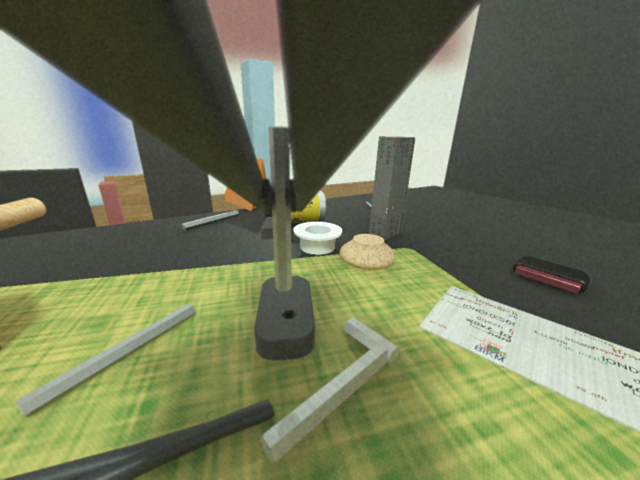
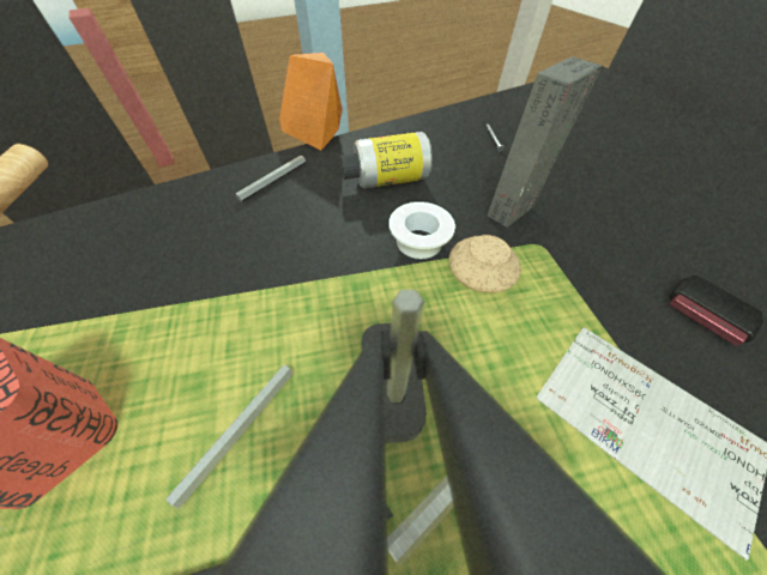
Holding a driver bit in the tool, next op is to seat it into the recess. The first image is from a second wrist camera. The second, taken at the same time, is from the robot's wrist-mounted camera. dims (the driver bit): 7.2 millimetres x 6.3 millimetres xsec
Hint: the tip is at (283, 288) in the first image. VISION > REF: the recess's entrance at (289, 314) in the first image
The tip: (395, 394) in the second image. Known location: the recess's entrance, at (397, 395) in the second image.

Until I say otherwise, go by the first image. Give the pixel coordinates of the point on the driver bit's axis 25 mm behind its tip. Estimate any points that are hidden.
(282, 235)
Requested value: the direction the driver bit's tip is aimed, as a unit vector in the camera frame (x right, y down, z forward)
[-0.03, 0.93, 0.37]
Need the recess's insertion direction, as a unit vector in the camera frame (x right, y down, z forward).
[-0.03, 0.93, 0.37]
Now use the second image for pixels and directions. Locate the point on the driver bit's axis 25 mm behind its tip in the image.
(399, 370)
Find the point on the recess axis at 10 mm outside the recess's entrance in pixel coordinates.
(398, 388)
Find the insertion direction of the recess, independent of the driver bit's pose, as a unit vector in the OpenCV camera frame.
[-0.01, 0.60, 0.80]
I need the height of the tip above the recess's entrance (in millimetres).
18.3
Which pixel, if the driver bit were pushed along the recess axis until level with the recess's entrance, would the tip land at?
(394, 408)
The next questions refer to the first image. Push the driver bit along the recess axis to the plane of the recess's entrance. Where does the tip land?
(284, 321)
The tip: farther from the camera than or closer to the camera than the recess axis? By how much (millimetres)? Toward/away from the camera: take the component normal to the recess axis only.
5.2 mm closer
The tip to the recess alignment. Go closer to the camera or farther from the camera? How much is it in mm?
5.2 mm farther
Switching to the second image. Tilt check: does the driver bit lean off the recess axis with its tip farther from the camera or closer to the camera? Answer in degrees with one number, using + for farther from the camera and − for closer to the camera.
0
